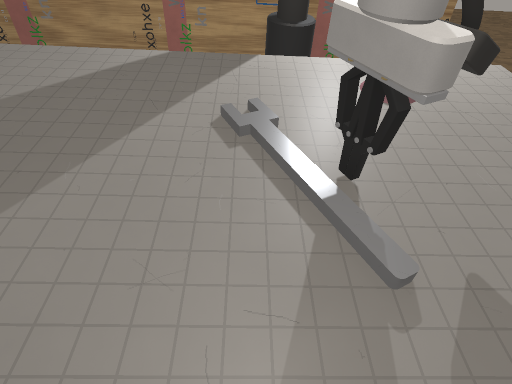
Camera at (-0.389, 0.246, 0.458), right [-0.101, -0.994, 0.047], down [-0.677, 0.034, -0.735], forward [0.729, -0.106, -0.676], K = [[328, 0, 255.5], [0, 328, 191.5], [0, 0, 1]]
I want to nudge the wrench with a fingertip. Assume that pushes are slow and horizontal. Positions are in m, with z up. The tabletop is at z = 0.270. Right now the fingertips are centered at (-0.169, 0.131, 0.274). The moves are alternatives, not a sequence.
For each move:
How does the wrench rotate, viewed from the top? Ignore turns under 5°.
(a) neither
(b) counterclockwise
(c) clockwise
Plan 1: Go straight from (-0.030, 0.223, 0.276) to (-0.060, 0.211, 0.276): a
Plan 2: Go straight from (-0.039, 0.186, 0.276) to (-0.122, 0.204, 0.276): b
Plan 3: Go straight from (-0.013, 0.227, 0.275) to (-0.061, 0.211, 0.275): a
